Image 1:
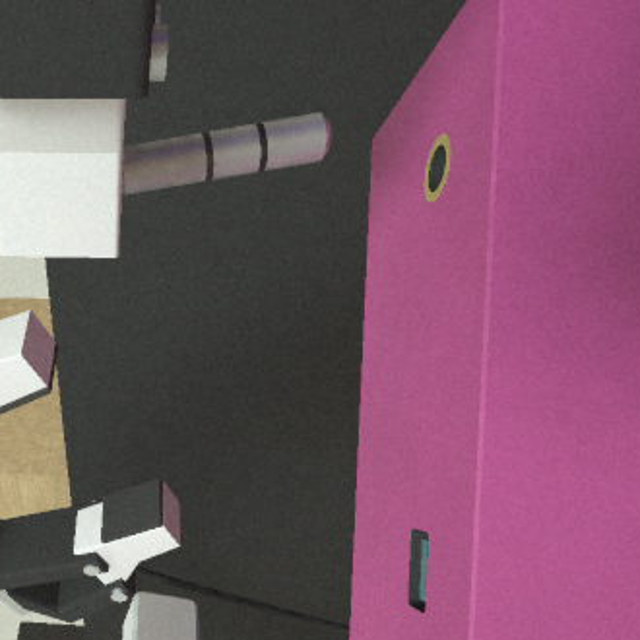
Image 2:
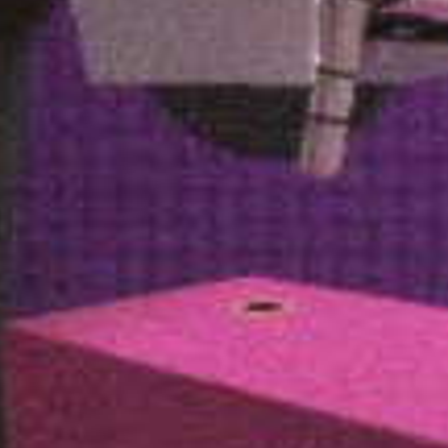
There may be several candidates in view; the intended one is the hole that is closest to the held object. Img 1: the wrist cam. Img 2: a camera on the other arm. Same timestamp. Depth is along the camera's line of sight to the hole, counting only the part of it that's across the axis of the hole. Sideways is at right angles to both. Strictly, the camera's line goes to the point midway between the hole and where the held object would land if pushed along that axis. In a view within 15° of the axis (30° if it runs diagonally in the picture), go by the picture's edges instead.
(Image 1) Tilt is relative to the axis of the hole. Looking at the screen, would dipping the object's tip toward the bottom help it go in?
Yes
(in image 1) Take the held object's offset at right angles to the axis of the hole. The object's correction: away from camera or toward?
Away from the camera.
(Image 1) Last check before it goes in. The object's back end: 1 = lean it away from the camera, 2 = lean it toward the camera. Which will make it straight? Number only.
1
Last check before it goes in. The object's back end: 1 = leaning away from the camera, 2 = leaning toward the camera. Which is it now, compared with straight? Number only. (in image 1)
2
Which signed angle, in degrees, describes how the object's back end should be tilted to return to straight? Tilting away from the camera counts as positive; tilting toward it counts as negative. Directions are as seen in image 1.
+8°
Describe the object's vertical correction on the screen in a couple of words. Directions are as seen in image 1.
Move it down
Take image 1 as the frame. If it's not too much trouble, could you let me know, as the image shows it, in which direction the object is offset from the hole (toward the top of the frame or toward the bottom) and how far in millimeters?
Toward the top of the frame, 5 mm
